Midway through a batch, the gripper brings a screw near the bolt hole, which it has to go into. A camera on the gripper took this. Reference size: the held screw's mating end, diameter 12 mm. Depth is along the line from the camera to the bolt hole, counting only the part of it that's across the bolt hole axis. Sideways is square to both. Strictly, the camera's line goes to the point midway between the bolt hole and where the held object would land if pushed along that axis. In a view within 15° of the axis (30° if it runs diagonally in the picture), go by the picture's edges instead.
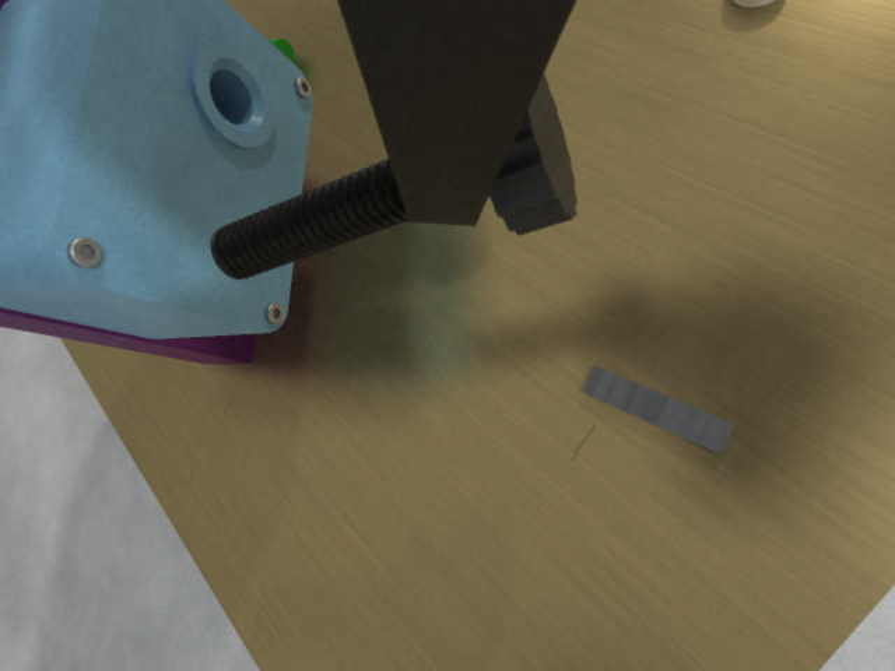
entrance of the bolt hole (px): [237, 95]
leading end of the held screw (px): [231, 254]
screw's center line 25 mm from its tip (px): [322, 219]
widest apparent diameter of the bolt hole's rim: 61 px
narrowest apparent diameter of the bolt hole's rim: 36 px
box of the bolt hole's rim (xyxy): [215, 66, 258, 123]
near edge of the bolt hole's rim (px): [218, 97]
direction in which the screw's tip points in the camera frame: [-0.88, 0.21, 0.42]
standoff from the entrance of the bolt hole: 10.8 mm
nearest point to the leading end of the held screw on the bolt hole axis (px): [270, 84]
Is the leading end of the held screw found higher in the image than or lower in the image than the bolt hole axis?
lower
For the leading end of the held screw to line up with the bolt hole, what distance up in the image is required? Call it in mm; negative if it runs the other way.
32.5
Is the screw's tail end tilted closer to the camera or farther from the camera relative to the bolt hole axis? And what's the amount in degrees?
6 deg farther
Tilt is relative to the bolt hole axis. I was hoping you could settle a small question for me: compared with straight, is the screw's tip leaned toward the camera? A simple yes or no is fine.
Yes
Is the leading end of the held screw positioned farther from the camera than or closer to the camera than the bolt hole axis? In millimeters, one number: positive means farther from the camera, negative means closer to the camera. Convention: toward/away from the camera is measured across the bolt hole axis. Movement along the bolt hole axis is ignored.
-29.7
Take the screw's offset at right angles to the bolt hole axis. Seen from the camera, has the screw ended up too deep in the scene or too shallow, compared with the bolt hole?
Too shallow
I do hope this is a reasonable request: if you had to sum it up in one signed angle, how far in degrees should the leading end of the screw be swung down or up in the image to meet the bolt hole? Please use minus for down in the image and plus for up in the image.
+8°
